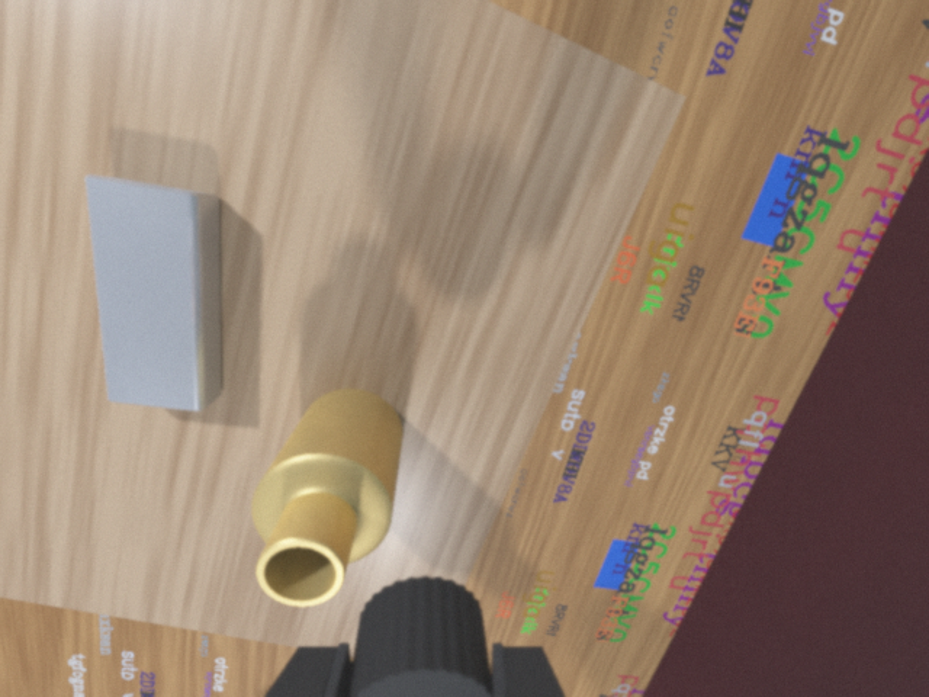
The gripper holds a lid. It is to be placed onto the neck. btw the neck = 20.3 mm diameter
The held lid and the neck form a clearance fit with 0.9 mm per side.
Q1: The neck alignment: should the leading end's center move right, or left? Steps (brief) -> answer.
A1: Leading end at (421, 621), neck at (300, 574)
Gap along the axis ≈ 9.2 mm
Pushed straight on, it lands at (422, 585)
Its miss has a component of 122.3 px right
Scale that way ≈ 4.24 px/mm
Offset = 122.3 / 4.24 = 28.8 mm
Answer: left

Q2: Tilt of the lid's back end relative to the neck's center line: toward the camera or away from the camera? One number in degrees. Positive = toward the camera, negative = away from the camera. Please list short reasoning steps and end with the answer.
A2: Leading end at (421, 621)
10 mm back along its center line: (421, 671)
If it were straight, that would be at (420, 669)
The difference has a component of 1.5 px away from the camera
At about 3.68 px/mm, that's 1.5 / 3.68 = 0.4 mm
Its back end leans asin(0.4 / 10) = 2° that way, so its leading end points toward the camera
Answer: -2

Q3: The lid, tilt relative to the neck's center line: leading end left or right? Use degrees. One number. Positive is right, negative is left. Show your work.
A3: Leading end at (421, 621)
10 mm back along its center line: (421, 671)
If it were straight, that would be at (420, 669)
The difference has a component of 1.1 px right
At about 5.0 px/mm, that's 1.1 / 5.0 = 0.2 mm
Its back end leans asin(0.2 / 10) = 1° that way, so its leading end points left
Answer: -1
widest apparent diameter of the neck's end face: 86 px
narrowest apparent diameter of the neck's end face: 64 px
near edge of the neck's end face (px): (305, 541)
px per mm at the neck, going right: 4.4
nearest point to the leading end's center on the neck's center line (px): (286, 611)
